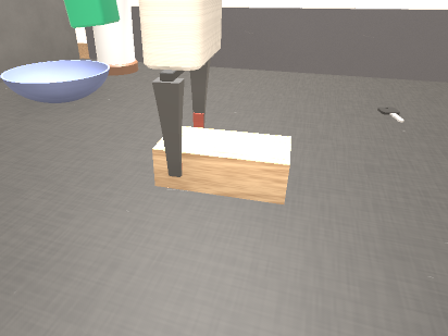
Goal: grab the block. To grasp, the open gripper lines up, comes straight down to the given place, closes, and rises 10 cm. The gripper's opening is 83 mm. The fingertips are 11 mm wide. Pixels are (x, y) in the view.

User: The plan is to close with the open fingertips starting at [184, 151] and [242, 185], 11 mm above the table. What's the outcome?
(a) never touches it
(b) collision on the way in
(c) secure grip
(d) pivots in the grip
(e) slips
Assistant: b
